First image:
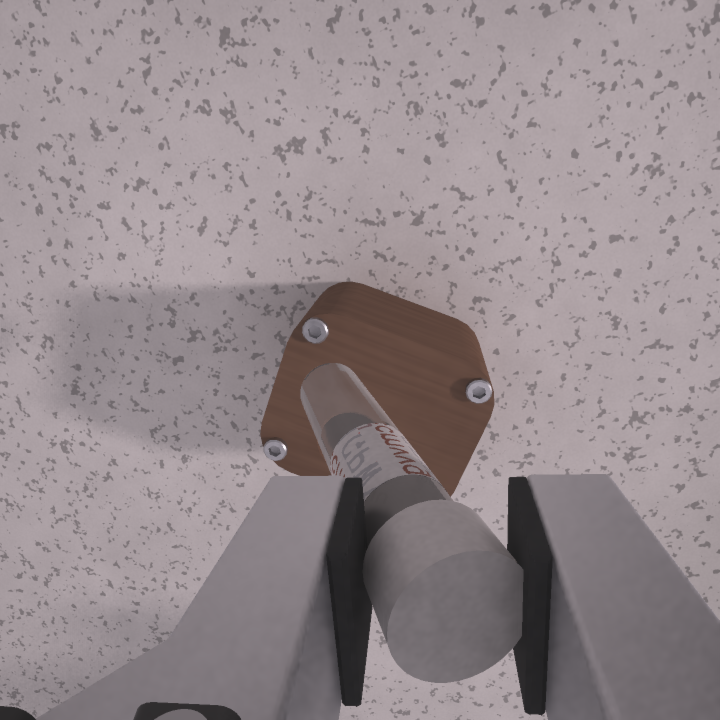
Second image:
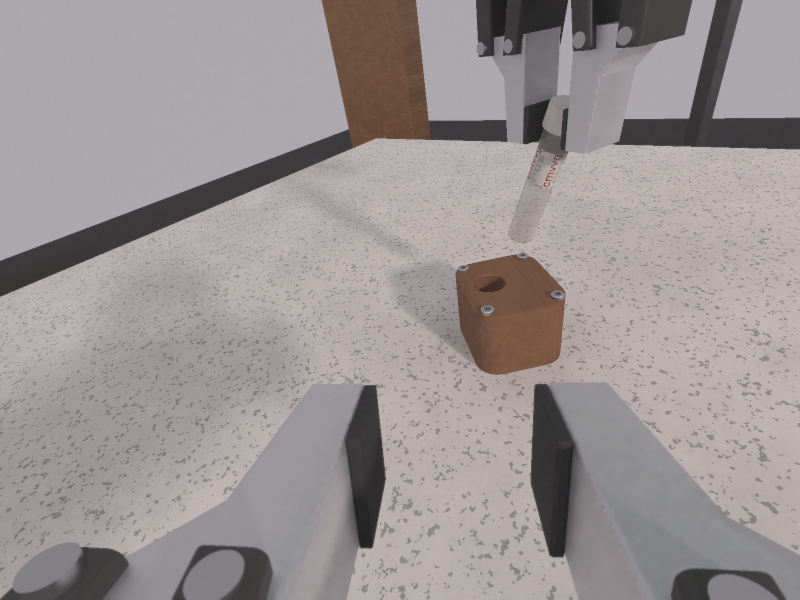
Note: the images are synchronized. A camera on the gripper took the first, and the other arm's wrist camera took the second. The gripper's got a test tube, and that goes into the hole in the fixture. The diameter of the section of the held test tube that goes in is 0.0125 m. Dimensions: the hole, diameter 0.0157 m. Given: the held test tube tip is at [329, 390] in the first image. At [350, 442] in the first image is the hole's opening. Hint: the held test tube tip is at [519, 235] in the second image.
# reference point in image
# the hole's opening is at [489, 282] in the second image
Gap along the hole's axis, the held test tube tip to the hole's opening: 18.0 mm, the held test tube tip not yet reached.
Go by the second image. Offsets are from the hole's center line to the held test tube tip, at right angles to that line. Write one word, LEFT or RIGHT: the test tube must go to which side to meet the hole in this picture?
LEFT

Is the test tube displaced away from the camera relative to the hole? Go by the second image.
Yes

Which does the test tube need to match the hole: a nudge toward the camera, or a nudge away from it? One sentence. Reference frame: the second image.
It needs a nudge toward the camera.

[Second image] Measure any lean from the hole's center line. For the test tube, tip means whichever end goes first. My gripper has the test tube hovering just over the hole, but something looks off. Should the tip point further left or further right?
Further right.

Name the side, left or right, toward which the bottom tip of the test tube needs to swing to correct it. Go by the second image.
right

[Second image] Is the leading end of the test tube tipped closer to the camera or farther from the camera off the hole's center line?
farther

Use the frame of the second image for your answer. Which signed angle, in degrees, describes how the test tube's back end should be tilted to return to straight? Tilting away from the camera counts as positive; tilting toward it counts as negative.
+14°
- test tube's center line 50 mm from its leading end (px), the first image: [409, 527]
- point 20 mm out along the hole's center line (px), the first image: [339, 487]
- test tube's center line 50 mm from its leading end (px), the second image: [555, 142]
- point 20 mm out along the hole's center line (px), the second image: [487, 247]
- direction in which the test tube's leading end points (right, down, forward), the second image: [-0.06, 0.63, 0.77]
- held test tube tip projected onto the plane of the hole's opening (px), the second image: [519, 266]
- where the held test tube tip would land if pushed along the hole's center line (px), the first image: [341, 360]

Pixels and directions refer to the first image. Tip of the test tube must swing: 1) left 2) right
2

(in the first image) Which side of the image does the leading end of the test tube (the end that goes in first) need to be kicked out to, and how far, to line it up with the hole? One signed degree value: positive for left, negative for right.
-18°
